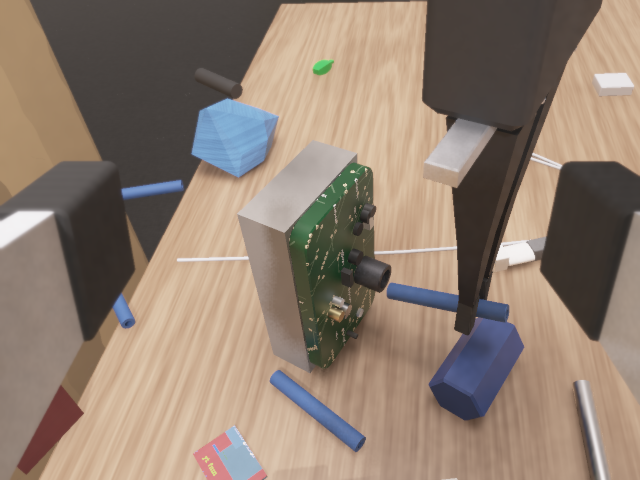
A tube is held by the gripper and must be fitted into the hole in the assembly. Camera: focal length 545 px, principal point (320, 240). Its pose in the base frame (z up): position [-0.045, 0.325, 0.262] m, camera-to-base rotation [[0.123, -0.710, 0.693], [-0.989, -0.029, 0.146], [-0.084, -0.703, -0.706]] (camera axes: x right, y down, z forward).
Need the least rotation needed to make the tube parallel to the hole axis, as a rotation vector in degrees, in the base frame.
[11, -5, -4]
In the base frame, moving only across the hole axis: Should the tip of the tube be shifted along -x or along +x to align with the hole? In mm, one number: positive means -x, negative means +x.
-2.0
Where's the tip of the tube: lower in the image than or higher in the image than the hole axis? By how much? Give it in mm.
Lower, 4.6 mm
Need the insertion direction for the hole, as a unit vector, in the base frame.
[0.43, 0.90, 0.00]
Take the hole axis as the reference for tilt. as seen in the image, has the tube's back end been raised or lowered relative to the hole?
it's been raised.
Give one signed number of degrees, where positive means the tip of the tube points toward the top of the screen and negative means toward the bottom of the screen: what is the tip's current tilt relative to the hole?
-10
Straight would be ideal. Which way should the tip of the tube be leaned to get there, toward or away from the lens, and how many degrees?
Toward the lens, 7°
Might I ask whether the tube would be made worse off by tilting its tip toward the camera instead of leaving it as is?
No
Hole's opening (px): (385, 279)
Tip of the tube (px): (390, 290)
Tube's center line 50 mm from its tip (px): (487, 309)
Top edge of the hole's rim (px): (388, 269)
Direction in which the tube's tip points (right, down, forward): [-0.84, -0.13, 0.52]
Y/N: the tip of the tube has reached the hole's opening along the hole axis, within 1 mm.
No
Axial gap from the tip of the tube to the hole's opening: 4.1 mm
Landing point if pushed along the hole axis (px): (383, 287)
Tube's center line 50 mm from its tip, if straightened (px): (484, 329)
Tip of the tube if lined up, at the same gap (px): (392, 281)
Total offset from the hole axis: 5.1 mm
